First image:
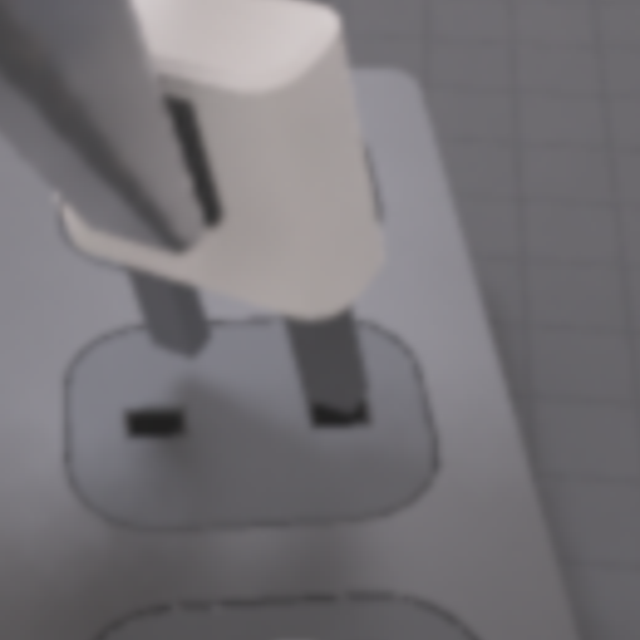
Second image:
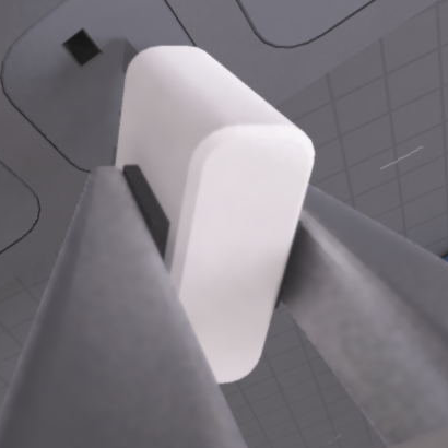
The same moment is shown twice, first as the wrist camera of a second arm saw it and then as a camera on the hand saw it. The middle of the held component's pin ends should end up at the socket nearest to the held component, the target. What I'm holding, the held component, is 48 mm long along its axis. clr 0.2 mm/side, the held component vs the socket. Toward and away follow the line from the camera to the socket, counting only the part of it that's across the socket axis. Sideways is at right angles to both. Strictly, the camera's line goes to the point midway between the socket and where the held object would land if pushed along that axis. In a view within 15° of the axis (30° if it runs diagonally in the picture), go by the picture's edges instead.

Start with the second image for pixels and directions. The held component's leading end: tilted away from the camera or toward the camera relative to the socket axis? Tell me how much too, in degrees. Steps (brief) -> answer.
If it were straight, the held component would be seen about 41° from end-on
It's seen about 28° from end-on
Its rear end leans 41 - 28 = 13° toward the camera, so its leading end points away from the camera
Answer: Away, 13°
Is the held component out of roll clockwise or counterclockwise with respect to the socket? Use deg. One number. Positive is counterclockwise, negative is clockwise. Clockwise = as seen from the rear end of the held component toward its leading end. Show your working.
Across its leading end, its midline runs from (117, 108) to (137, 108)
Matched to the socket, that would run from (118, 114) to (136, 102)
So it's rolled about 40° clockwise
Answer: -40
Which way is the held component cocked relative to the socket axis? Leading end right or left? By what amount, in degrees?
Right, 1°
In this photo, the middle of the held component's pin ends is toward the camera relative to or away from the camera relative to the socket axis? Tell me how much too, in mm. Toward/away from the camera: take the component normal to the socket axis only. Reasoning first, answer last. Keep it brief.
The second image: leading end at (127, 108), socket at (111, 84)
The first image: leading end at (258, 369), socket at (247, 417)
Let g be the gap along the axis, d the offset away from the second image's camera, and s the offset to the right in the second image
s ≈ 0.0 mm
In the second image it looks 5.6 mm out along the axis: 0.61 g + 0.79 d = 5.6
In the first image it looks 1.0 mm across the axis (right is positive): 1.0 d - 0.05 s = 1.0
Solving: g = 7.9 mm, d = 1.0 mm
Answer: Away, 1.0 mm
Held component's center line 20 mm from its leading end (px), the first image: (220, 238)
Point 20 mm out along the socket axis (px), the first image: (251, 287)
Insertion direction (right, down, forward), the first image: [0.01, 0.67, 0.74]
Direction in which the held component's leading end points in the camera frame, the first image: [0.23, 0.64, 0.73]
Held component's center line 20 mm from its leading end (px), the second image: (158, 158)
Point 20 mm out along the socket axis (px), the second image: (151, 143)
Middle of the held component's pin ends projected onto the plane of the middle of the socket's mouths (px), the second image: (113, 88)
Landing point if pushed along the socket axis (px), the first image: (256, 416)
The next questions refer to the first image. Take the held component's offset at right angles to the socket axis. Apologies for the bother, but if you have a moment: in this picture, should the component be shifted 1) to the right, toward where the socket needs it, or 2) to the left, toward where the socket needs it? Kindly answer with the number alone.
2
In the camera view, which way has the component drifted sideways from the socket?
To the right
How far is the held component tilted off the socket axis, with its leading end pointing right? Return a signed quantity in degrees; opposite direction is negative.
+13
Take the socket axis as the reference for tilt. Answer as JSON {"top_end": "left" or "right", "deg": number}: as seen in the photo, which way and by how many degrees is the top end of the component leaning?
{"top_end": "left", "deg": 13}
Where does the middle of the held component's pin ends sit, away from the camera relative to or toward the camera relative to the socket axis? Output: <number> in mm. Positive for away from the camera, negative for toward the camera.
+0.1
